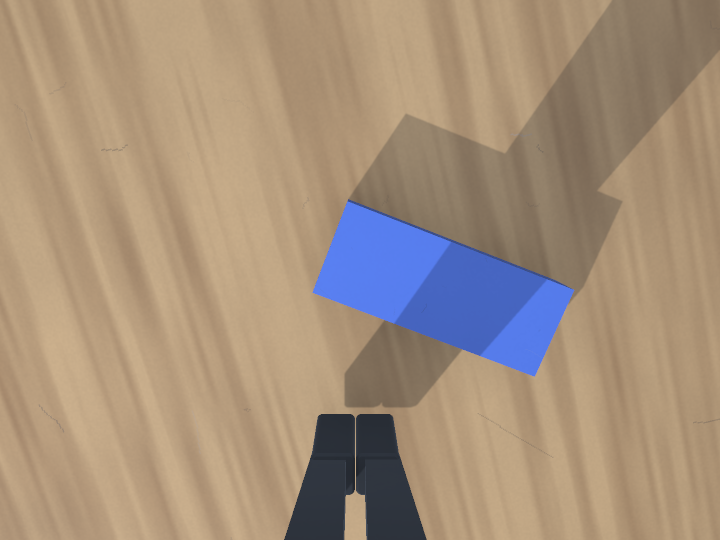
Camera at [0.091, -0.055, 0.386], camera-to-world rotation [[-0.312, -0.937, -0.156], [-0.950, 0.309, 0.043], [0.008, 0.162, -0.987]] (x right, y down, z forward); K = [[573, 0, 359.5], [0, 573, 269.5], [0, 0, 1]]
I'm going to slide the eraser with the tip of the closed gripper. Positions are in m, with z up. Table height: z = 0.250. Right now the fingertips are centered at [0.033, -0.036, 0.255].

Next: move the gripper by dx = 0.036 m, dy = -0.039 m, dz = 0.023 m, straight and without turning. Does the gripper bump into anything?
No
